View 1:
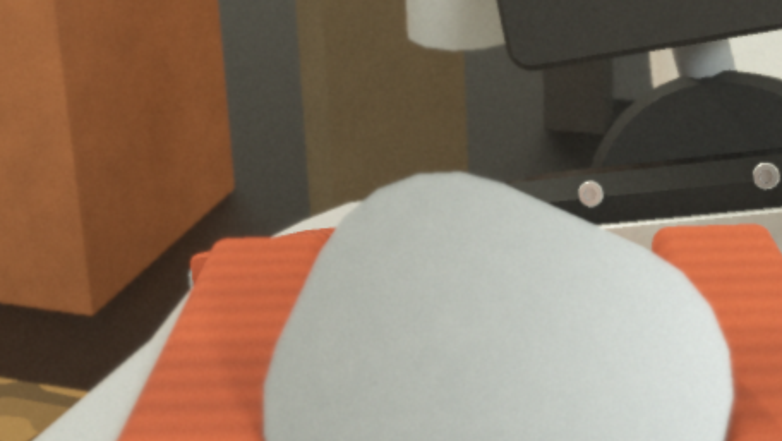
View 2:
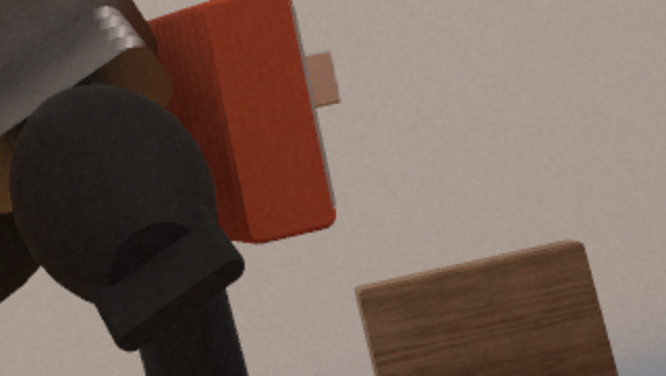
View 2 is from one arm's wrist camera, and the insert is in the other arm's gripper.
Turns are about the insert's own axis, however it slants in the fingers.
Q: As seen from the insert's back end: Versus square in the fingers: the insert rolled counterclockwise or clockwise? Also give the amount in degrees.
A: Clockwise, 25.9 degrees
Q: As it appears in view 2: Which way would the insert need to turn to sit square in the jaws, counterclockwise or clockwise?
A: Clockwise
